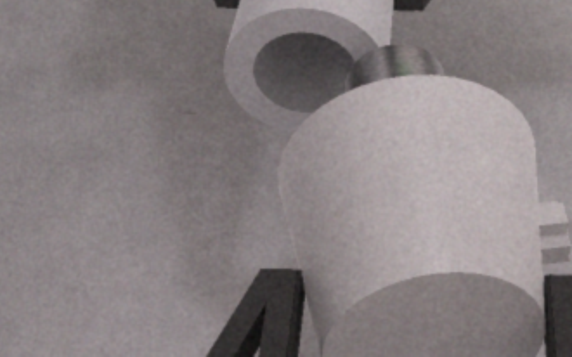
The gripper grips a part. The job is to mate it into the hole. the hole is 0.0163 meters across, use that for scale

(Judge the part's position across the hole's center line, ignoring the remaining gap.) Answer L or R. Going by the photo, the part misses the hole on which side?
R
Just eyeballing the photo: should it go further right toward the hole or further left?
It should go further left.
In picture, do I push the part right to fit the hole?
No
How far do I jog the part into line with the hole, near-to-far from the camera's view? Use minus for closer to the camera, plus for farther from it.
+2 mm
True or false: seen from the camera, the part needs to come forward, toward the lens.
False
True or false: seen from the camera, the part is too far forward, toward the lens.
True
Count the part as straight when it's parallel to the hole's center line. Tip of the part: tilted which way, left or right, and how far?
9.1° to the left
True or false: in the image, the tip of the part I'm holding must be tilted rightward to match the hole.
True
